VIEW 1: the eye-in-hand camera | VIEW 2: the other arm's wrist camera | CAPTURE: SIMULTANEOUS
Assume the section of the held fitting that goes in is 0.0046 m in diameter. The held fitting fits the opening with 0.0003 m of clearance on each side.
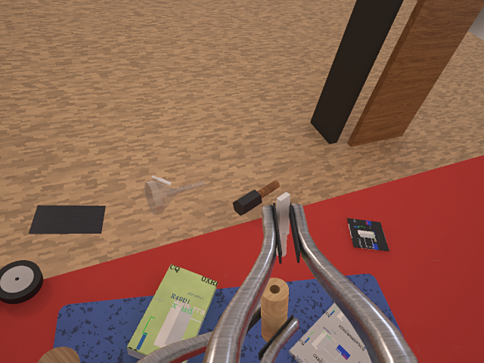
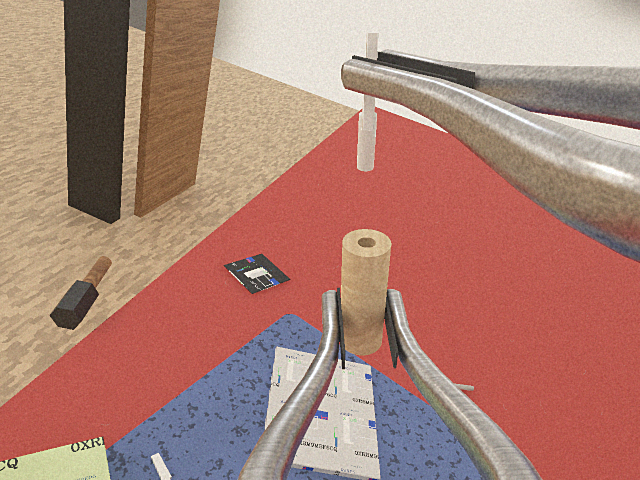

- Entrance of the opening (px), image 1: [274, 289]
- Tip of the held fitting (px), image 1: [281, 253]
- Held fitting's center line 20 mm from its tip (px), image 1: [282, 222]
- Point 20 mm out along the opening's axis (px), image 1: [275, 262]
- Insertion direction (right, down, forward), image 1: [0.04, 0.80, 0.60]
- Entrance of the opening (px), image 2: [366, 242]
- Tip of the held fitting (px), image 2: [365, 167]
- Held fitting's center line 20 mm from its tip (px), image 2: [369, 94]
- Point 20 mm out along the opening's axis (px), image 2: [370, 180]
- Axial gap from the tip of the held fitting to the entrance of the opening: 21 mm
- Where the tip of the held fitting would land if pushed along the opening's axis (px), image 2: [361, 232]
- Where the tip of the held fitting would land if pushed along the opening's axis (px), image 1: [280, 281]
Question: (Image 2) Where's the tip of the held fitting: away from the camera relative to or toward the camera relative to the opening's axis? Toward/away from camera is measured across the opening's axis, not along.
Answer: Away
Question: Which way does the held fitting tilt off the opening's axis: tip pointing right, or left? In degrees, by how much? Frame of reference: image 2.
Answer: 0 deg
